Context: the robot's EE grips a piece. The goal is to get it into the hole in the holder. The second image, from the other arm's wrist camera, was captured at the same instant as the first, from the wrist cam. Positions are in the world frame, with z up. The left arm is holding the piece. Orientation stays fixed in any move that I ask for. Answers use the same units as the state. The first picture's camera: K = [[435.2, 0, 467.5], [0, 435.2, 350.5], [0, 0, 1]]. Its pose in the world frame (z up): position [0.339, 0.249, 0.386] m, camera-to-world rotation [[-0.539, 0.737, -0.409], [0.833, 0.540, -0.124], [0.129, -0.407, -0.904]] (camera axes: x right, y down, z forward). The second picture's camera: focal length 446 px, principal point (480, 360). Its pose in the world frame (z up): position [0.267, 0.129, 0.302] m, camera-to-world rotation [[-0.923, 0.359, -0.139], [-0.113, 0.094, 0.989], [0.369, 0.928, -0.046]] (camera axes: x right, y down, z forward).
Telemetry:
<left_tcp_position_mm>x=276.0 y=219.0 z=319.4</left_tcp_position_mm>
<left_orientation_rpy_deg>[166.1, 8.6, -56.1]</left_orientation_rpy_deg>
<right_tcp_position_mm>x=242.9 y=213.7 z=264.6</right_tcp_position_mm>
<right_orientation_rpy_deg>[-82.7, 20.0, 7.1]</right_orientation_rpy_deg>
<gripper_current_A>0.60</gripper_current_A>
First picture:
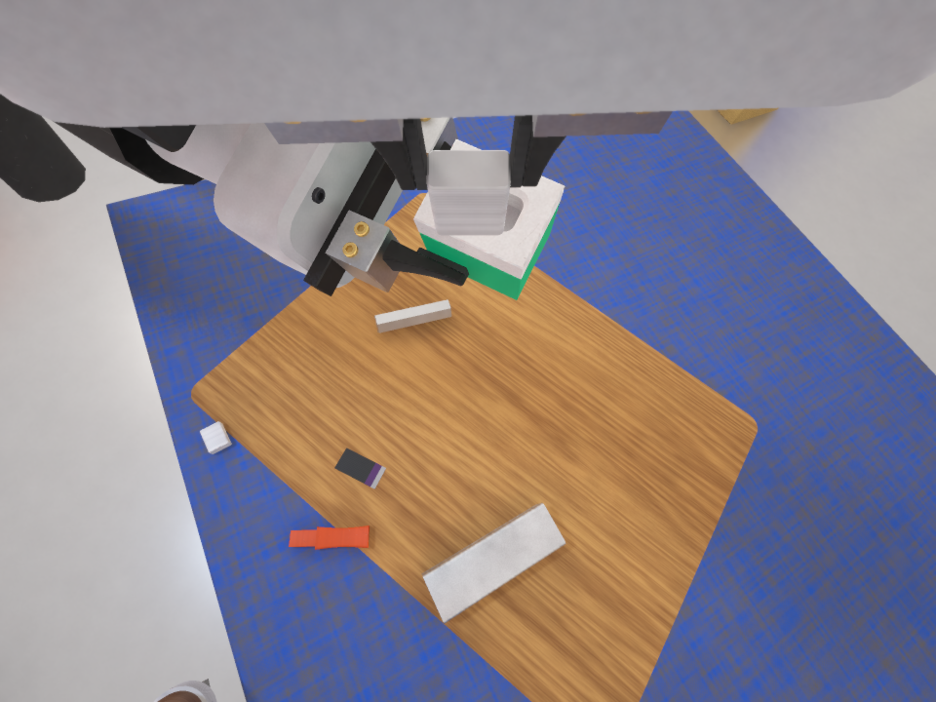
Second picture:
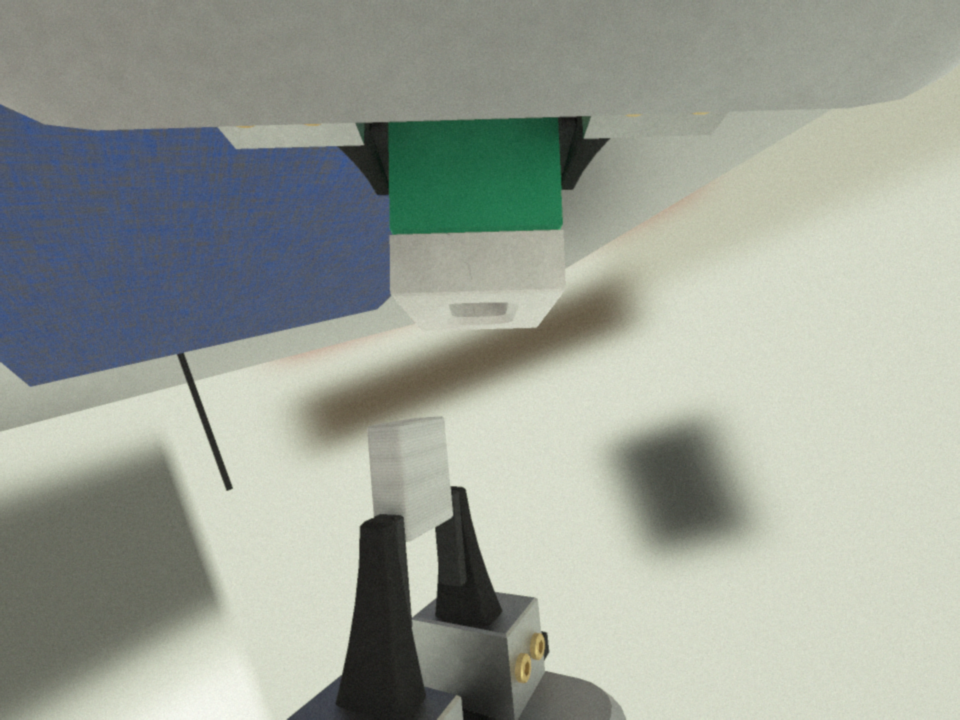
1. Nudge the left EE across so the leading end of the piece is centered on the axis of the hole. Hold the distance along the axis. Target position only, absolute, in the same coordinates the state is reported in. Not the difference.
x=262.5 y=214.6 z=324.3
